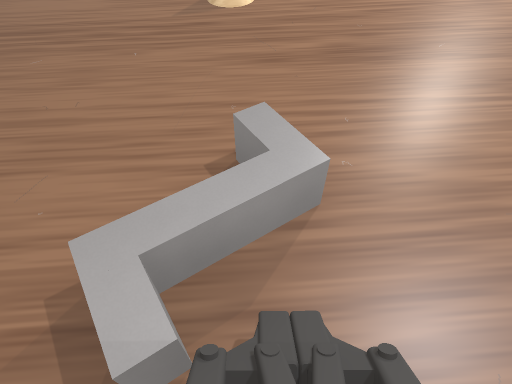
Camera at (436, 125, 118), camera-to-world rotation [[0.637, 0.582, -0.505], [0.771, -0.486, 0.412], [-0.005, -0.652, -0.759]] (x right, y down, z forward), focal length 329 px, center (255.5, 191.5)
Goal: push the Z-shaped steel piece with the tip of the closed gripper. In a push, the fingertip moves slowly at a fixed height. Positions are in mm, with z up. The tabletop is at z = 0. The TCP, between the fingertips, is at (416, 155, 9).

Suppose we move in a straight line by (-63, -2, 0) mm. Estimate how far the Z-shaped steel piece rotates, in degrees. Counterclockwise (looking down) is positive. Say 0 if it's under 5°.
-33
